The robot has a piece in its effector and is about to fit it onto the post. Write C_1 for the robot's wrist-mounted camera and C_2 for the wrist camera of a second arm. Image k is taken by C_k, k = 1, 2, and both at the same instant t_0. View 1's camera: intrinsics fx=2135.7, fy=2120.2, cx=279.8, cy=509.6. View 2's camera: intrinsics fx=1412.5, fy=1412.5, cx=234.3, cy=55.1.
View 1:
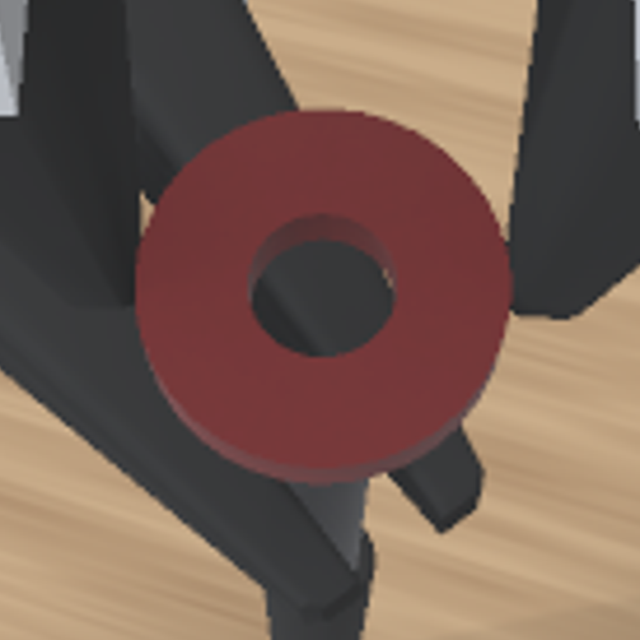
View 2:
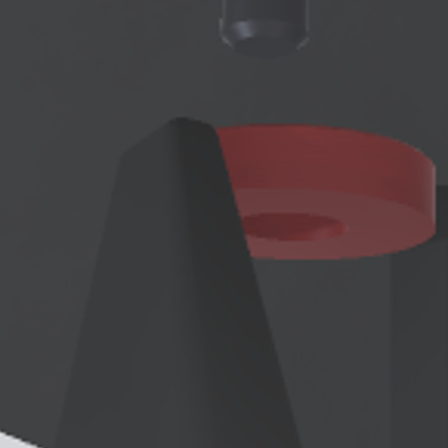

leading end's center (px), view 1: (323, 308)
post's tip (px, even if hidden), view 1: (322, 411)
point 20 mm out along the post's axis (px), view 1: (325, 330)
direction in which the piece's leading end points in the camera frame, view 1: [0.03, 0.19, 0.98]
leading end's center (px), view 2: (291, 166)
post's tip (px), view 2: (264, 47)
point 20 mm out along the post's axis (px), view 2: (259, 282)
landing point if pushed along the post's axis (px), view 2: (293, 34)
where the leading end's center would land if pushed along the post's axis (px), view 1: (321, 355)
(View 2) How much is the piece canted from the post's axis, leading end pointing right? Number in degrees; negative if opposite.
0.6
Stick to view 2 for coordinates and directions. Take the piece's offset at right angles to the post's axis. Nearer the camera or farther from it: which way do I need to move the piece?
Farther from it.
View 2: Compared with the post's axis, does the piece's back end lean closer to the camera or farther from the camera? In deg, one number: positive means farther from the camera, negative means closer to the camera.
-0.6
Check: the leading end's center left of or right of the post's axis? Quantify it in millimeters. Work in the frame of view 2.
2.4 mm right
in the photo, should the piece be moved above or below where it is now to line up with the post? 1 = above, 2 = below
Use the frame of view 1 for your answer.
2
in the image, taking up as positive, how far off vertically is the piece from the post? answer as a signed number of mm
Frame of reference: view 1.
+3.9 mm
